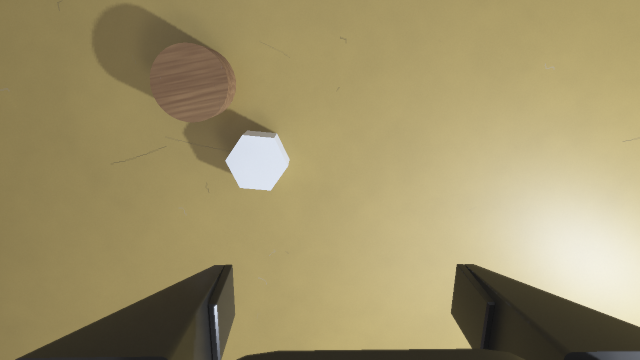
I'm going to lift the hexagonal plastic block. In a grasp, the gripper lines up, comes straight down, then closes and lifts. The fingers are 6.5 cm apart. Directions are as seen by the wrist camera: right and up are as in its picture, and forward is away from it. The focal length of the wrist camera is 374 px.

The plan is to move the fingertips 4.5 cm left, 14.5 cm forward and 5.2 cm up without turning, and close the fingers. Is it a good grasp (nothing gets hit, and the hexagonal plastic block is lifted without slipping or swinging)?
Yes

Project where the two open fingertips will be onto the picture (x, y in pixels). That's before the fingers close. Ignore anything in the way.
[217, 150] and [313, 151]

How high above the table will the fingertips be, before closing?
1.6 cm
